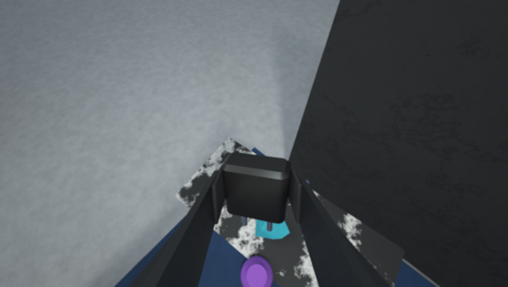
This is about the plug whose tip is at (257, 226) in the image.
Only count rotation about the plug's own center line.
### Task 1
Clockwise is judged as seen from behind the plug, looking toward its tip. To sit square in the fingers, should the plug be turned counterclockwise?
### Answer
yes
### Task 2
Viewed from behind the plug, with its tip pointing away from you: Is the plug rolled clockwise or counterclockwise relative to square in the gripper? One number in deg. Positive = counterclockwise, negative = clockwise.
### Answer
-14.7
